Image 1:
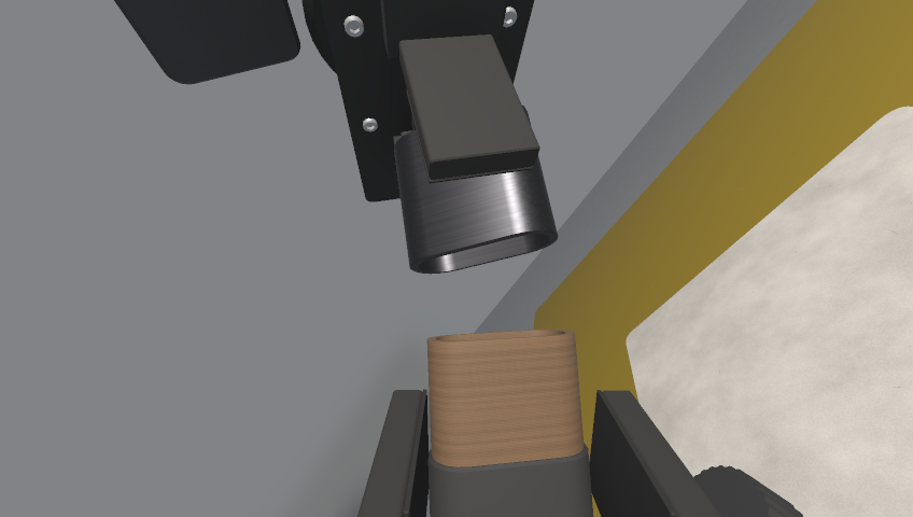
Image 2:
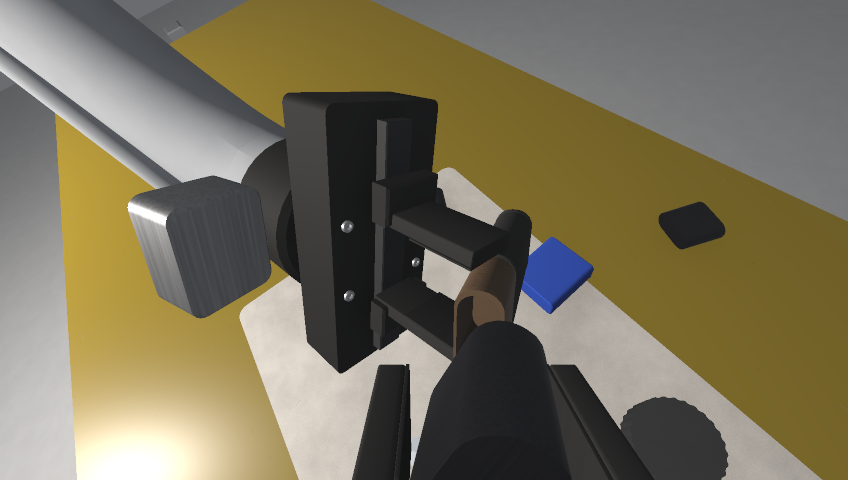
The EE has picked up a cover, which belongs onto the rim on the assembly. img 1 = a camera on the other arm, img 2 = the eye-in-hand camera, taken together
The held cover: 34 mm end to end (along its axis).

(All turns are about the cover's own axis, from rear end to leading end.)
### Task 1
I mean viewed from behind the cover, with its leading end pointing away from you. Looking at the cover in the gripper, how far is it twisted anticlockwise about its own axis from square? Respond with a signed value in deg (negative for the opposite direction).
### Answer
-26.7
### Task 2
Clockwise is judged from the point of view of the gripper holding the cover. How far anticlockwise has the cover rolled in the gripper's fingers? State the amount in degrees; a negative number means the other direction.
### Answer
-26.7
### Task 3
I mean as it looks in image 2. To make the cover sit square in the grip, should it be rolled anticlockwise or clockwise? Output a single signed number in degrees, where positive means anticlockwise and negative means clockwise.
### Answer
26.7
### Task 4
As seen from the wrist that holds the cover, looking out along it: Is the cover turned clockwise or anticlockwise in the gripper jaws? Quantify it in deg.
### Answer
26.7° clockwise
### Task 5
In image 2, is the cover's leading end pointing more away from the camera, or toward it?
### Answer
away
